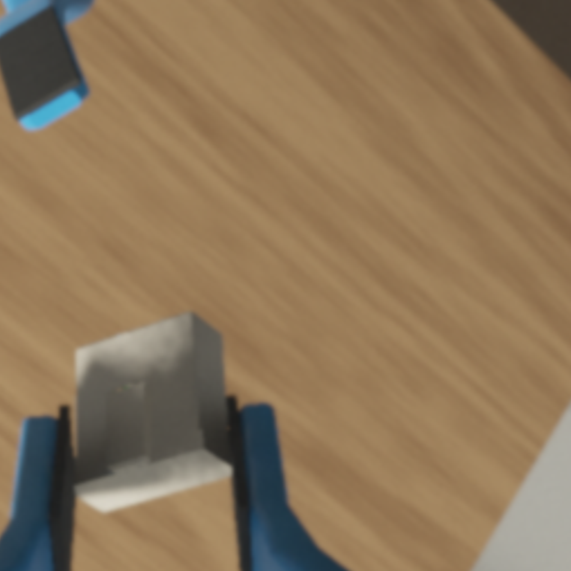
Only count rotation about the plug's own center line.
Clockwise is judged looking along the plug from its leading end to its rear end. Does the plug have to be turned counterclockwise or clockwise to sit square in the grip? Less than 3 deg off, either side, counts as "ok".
counterclockwise

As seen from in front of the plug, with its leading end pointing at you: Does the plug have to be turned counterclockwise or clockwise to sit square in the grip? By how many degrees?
30 deg counterclockwise

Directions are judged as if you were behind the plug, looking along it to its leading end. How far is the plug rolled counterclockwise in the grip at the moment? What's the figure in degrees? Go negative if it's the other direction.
30

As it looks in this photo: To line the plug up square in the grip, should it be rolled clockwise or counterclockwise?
clockwise
